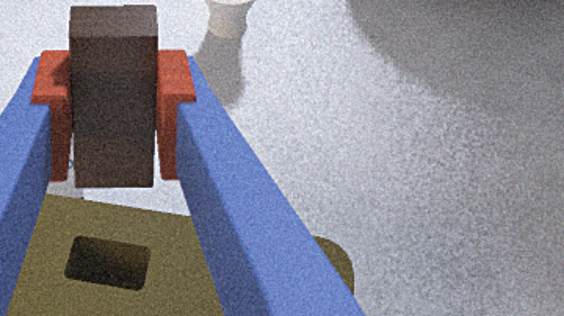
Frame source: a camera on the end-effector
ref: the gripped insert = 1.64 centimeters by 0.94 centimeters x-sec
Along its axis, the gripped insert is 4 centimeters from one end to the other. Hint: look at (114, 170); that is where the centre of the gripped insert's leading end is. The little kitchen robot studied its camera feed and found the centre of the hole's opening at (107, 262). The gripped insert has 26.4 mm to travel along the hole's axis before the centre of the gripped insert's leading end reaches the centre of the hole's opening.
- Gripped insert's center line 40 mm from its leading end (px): (113, 21)
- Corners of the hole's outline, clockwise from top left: (75, 234), (152, 247), (142, 291), (62, 277)
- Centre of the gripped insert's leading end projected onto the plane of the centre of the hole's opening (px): (118, 245)
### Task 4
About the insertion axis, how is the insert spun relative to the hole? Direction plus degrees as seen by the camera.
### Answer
CCW 13°
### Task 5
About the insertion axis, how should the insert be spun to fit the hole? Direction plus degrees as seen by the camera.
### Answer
CW 13°
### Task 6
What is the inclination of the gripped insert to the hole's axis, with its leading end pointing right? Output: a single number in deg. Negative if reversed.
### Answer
-2
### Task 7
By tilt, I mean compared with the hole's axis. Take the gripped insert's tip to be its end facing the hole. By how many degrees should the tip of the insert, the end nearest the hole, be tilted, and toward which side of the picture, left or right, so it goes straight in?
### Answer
2° to the right
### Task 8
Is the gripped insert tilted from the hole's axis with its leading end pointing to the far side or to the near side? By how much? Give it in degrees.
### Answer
Near side, 3°
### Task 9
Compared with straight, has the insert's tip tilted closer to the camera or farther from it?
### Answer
Closer to the camera.
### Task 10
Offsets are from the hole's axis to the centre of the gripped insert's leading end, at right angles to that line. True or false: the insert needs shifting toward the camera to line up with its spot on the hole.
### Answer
True
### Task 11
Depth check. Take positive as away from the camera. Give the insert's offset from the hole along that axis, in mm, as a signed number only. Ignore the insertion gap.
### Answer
+4.2
